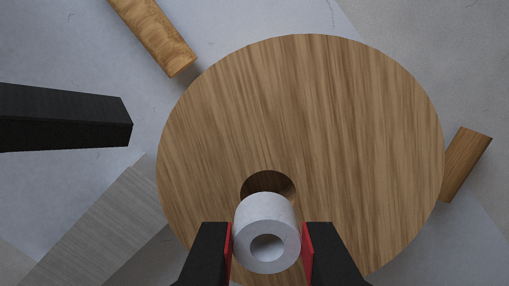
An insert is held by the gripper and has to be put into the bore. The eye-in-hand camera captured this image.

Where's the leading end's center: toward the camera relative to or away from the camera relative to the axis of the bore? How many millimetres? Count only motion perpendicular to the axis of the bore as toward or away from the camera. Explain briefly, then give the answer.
Leading end at (265, 218), bore at (268, 195)
Gap along the axis ≈ 15.0 mm
Pushed straight in, it lands at (264, 198)
Its miss has a component of 2.8 px away from the camera
Scale that way ≈ 1.95 px/mm
Offset = 2.8 / 1.95 = 1.4 mm
Answer: 1.4 mm away

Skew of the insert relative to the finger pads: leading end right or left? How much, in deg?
0°

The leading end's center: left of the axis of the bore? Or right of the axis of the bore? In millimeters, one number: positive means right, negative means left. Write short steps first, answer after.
Leading end at (265, 218), bore at (268, 195)
Gap along the axis ≈ 15.0 mm
Pushed straight in, it lands at (264, 198)
Its miss has a component of 4.4 px left
Scale that way ≈ 2.24 px/mm
Offset = 4.4 / 2.24 = 2.0 mm
Answer: -2.0

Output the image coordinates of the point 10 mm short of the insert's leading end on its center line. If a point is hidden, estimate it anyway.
(266, 235)

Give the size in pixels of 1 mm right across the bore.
2.2

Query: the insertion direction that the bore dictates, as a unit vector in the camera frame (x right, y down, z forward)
[0.00, -0.34, 0.94]

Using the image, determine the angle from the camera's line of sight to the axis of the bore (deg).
31

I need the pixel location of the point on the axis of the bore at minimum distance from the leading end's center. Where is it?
(269, 215)

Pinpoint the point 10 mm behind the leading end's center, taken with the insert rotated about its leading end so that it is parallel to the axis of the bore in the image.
(266, 235)
